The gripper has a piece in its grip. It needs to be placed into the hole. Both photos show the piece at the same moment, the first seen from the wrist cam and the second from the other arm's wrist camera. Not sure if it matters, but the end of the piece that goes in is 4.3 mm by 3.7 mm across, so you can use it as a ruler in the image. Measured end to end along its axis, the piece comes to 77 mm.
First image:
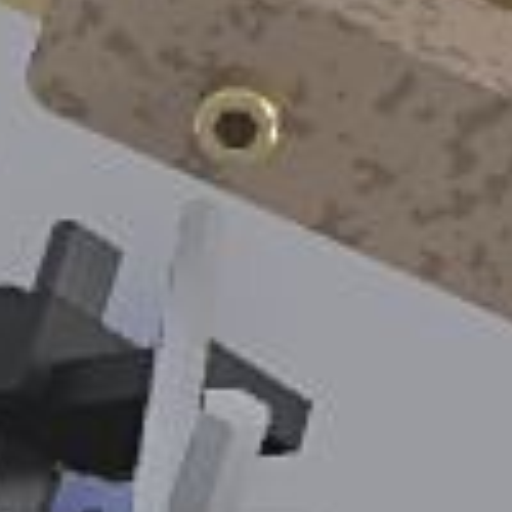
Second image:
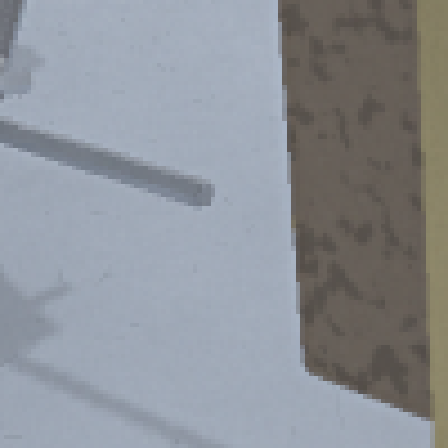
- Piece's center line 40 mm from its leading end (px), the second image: (32, 139)
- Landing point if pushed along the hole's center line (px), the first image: (218, 122)
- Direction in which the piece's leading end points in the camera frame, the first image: [0.02, -0.46, 0.89]
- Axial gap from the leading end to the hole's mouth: 20.3 mm
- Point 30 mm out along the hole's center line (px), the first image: (214, 275)
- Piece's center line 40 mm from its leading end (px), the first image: (165, 457)
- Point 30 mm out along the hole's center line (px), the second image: (159, 168)
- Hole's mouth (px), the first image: (235, 128)

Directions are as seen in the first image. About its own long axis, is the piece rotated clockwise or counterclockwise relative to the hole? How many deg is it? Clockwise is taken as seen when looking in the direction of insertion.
Hard to tell from this view: somewhere between 3° counterclockwise and 32° counterclockwise. I'd look again from closer, or from another side.
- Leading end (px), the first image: (202, 218)
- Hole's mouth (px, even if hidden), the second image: (309, 214)
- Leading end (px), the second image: (205, 194)
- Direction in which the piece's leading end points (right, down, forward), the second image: [0.70, 0.24, -0.67]

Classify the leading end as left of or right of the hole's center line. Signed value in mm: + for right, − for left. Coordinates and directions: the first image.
-1.7

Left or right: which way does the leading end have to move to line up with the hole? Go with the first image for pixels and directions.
Right
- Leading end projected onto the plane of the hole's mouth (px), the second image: (308, 227)
